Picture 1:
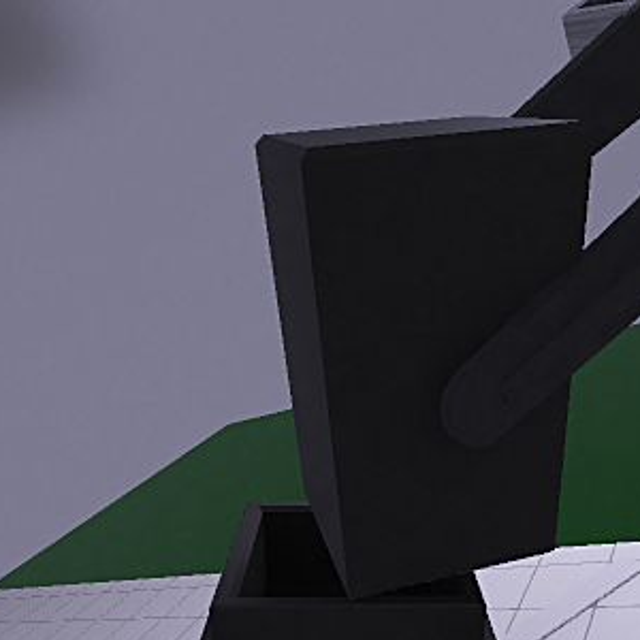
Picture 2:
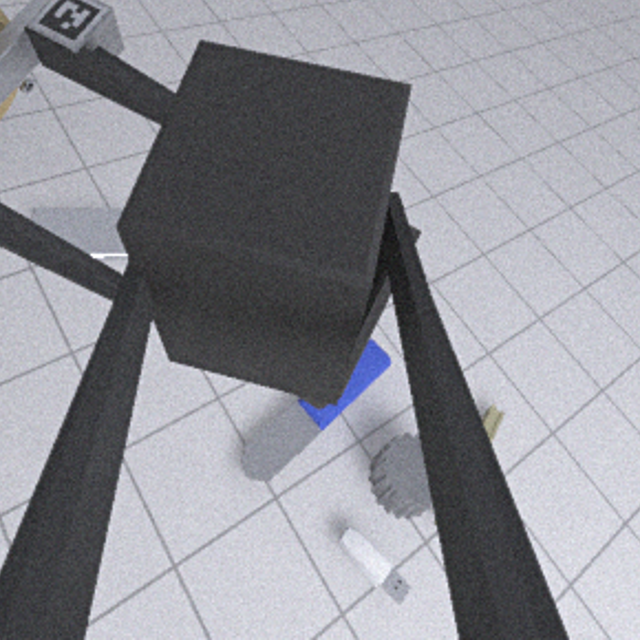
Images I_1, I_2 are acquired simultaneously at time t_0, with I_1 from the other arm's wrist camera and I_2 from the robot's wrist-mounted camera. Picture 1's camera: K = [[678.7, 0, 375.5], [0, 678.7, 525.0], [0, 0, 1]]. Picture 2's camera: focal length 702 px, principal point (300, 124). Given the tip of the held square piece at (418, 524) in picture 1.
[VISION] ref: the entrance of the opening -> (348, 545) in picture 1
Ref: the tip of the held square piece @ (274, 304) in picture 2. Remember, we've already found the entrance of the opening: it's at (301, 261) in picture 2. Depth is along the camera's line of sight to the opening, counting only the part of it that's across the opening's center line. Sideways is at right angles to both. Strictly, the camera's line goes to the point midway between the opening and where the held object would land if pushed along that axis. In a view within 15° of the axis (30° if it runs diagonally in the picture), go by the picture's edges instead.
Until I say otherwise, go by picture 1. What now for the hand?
Swing the held square piece's rear end 4° right and 9° away from the camera, pivoting on its tip. Roll it 14° clockwise, as seen from its rear end. Move the held square piece 12.4 mm left. Then guide it straight in.
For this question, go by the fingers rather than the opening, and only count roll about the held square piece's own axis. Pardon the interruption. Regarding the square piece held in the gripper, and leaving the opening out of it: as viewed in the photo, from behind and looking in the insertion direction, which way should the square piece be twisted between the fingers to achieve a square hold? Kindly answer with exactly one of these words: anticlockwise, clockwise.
anticlockwise
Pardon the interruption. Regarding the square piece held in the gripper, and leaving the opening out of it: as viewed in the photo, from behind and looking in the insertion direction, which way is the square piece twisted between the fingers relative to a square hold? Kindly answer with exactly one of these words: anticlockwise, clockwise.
clockwise
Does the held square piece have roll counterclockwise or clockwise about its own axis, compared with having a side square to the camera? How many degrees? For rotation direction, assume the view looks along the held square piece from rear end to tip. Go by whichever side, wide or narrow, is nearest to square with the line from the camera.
counterclockwise, 18°
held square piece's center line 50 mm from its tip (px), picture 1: (407, 220)
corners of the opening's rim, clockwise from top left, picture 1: (262, 507), (434, 507), (460, 592), (236, 594)
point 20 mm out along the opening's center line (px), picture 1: (348, 437)
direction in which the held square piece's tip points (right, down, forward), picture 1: [0.07, 0.84, 0.54]
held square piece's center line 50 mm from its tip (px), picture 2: (275, 184)
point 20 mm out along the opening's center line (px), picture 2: (314, 234)
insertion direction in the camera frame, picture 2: [-0.13, 0.45, 0.89]
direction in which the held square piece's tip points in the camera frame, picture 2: [-0.03, 0.58, 0.82]
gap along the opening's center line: 4.2 mm
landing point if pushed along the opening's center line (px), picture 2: (272, 308)
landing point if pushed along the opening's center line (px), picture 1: (417, 545)
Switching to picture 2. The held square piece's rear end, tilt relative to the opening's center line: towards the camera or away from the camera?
away
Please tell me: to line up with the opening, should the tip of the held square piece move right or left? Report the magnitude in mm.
right, 1.6 mm
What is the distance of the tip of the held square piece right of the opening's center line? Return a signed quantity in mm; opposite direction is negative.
-1.6
